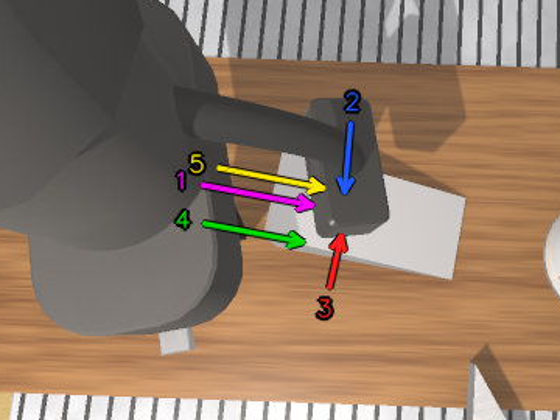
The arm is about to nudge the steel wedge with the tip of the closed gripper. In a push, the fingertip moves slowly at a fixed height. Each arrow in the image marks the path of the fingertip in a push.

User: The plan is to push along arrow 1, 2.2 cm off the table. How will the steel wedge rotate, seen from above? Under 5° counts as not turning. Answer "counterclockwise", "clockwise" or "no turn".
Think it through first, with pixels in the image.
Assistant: The push goes from [202, 185] to [311, 205].
In the image, it goes mostly right.
The center of mass is at [345, 213].
The push's line passes through the center of mass.
Pushing right, through the center of mass, slides it with almost no turn.
Answer: no turn
